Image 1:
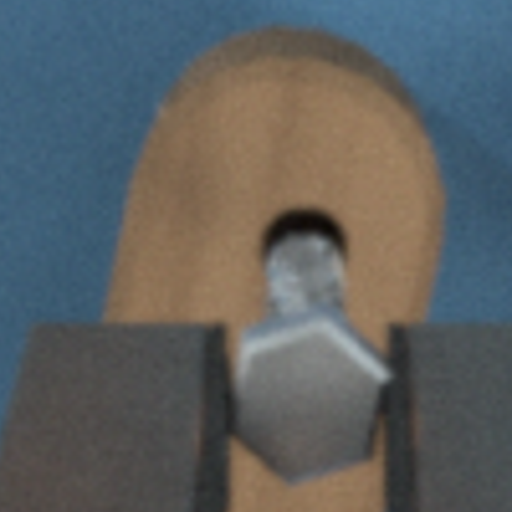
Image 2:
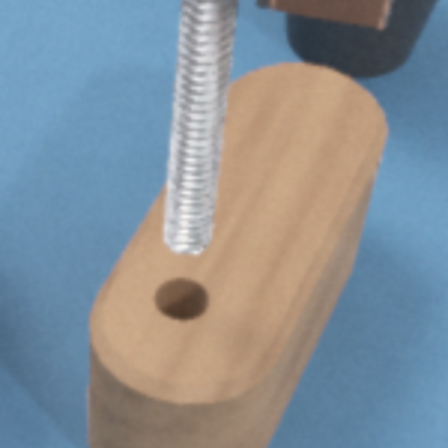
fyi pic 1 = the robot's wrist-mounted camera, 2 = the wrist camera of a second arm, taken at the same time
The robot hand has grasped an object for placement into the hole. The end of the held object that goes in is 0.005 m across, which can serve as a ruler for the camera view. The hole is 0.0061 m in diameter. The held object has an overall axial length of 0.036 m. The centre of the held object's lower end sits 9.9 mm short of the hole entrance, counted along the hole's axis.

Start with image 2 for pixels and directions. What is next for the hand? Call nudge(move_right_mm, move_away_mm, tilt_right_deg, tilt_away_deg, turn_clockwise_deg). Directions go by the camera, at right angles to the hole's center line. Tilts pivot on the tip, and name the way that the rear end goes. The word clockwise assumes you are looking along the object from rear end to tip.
nudge(0.1, 0.4, 0, 0, 0)
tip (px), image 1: (304,272)
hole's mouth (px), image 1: (304,251)
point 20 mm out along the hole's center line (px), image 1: (303,310)
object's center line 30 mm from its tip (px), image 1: (306,376)
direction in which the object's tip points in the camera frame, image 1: [-0.01, -0.11, 0.99]
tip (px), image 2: (187,238)
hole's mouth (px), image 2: (181,299)
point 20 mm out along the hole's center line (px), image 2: (196,161)
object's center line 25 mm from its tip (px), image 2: (206,35)
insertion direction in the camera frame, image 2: [-0.03, 0.53, 0.85]
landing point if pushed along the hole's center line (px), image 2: (181,302)
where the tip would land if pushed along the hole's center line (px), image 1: (304,244)
